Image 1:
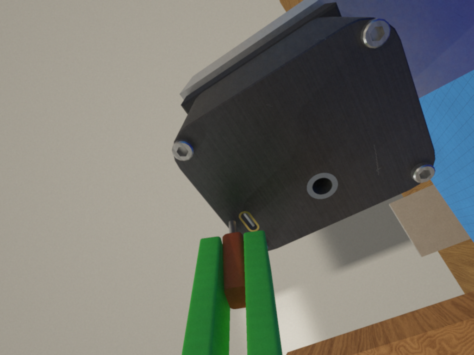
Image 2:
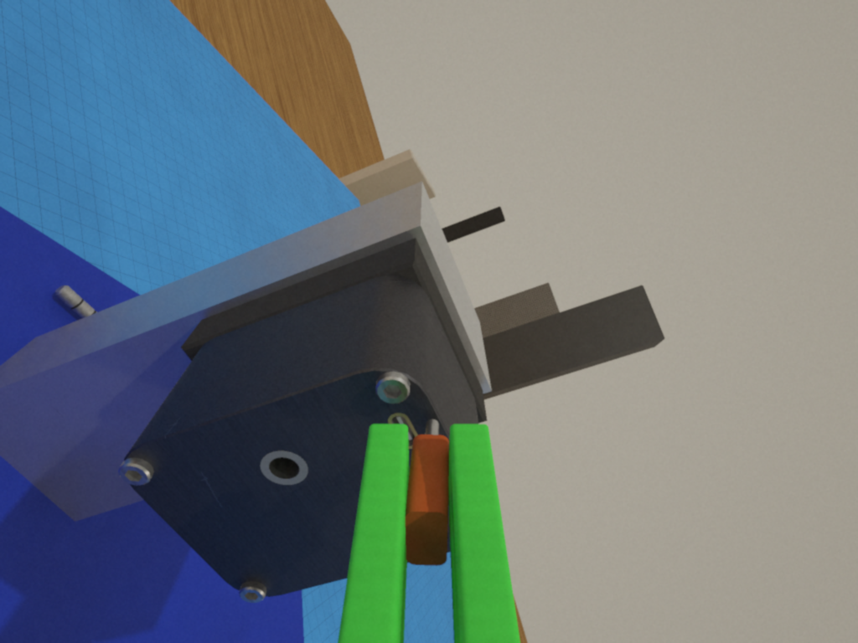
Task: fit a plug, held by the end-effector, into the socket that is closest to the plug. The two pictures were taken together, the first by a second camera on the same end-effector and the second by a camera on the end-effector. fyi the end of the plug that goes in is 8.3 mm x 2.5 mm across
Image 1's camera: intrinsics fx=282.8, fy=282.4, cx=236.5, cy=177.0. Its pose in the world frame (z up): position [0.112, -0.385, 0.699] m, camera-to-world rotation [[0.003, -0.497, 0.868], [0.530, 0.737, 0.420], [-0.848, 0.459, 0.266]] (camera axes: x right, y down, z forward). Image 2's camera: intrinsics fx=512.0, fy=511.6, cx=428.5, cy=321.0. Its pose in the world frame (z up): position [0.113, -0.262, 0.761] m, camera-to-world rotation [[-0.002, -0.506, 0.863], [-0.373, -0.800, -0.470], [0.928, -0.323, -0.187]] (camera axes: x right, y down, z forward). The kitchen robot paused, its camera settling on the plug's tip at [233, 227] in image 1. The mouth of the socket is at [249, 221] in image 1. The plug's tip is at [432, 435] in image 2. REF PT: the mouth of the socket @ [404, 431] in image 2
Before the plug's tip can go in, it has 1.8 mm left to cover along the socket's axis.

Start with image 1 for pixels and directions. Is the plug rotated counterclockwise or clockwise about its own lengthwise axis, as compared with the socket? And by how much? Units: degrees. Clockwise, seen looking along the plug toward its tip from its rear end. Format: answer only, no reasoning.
clockwise, 22°

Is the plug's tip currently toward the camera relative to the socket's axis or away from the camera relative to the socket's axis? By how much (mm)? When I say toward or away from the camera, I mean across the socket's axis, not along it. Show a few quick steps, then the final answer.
Image 1: tip at [233, 227], socket at [249, 221]
Image 2: tip at [432, 435], socket at [404, 431]
Let g be the gap along the axis, d the offset away from image 1's camera, and s the offset to the right in image 1
s ≈ -5.6 mm
In image 1 it looks 2.0 mm out along the axis: 0.63 g + 0.78 d + 0.03 s = 2.0
In image 2 it looks 0.6 mm out along the axis: 0.68 g - 0.73 d - 0.07 s = 0.6
Solving: g = 1.8 mm, d = 1.4 mm
So: away, 1.4 mm

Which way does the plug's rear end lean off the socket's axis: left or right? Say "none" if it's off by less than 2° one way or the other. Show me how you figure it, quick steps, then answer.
Tip at [233, 227]
20 mm back along its center line: [237, 277]
If it were straight, that would be at [232, 272]
The difference has a component of 4.2 px right
At about 3.37 px/mm, that's 4.2 / 3.37 = 1.2 mm
Its rear end leans asin(1.2 / 20) = 3° that way, so its tip points left
So: right

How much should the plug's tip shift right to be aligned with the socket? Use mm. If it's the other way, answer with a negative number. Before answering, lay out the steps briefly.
Tip at [233, 227], socket at [249, 221]
Gap along the axis ≈ 1.8 mm
Pushed straight in, it lands at [233, 224]
Its miss has a component of 15.6 px left
Scale that way ≈ 2.78 px/mm
Offset = 15.6 / 2.78 = 5.6 mm
So: 5.6

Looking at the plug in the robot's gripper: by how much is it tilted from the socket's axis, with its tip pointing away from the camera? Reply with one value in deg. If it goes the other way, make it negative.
-7

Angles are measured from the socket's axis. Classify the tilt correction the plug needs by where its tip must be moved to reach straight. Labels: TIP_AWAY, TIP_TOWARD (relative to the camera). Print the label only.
TIP_AWAY
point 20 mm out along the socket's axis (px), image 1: [251, 264]
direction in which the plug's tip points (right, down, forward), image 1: [-0.06, -0.59, 0.80]
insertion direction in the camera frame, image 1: [0.00, -0.50, 0.87]
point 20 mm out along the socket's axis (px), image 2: [399, 511]
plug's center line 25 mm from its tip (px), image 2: [426, 530]
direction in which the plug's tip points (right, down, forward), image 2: [0.04, -0.39, 0.92]
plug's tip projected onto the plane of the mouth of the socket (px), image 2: [432, 429]
